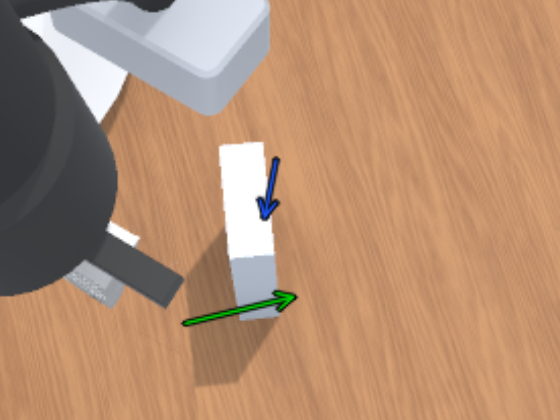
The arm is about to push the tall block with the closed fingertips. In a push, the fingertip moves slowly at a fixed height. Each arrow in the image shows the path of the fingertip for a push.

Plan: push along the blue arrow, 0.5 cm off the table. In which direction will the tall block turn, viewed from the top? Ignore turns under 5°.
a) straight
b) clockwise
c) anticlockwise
a

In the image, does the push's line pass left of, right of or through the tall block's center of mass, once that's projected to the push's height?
Through it

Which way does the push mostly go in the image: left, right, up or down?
down

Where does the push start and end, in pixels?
From [276, 159] to [264, 216]
